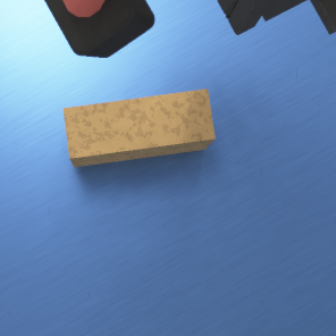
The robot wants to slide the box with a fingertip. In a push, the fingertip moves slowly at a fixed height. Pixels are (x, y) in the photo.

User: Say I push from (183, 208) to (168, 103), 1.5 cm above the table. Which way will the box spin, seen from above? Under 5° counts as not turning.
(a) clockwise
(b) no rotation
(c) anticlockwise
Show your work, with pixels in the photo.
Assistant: In the photo, it goes mostly up.
The center of mass is at (137, 129).
The push's line passes right of the center of mass.
Pushing up, right of the center of mass, turns it counterclockwise.
Answer: c
